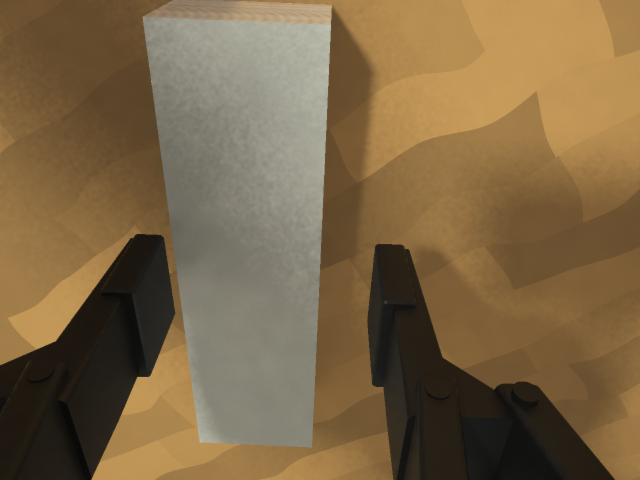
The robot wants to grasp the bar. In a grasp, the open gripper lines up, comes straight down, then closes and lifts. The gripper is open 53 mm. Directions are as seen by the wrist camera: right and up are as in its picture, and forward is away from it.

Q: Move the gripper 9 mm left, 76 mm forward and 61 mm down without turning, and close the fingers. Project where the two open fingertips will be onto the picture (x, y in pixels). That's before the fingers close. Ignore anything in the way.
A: (201, 411) and (331, 417)

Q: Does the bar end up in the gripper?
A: Yes
